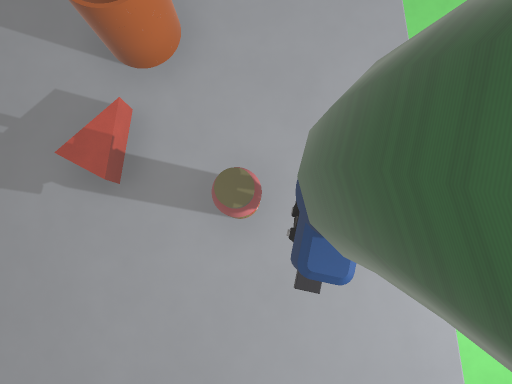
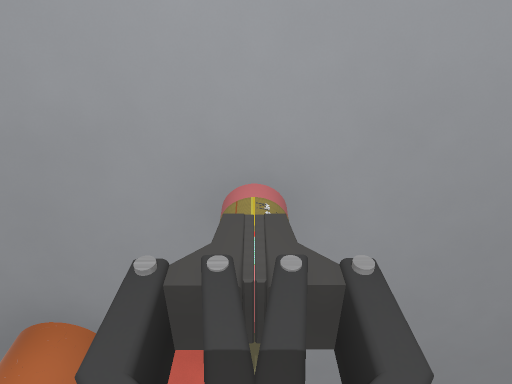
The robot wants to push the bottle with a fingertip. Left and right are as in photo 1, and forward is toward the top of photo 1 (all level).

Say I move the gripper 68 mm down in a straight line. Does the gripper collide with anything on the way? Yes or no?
No
